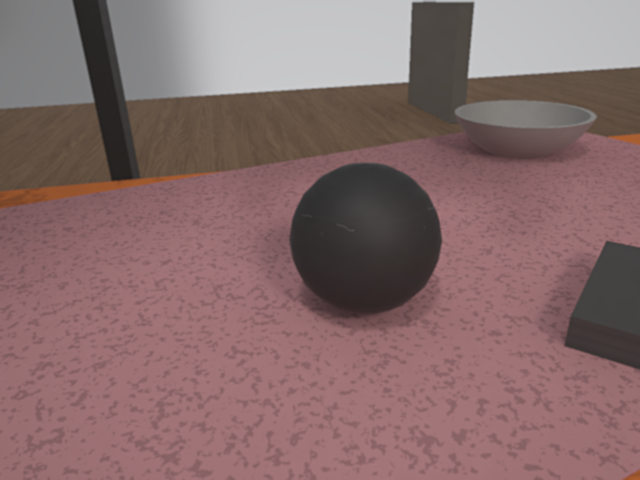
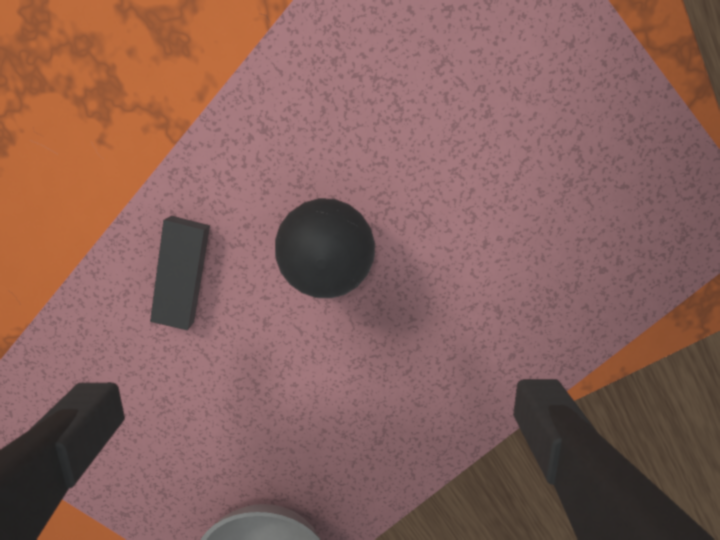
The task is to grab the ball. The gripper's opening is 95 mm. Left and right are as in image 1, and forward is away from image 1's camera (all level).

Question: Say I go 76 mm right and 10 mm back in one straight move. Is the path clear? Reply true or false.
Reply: true
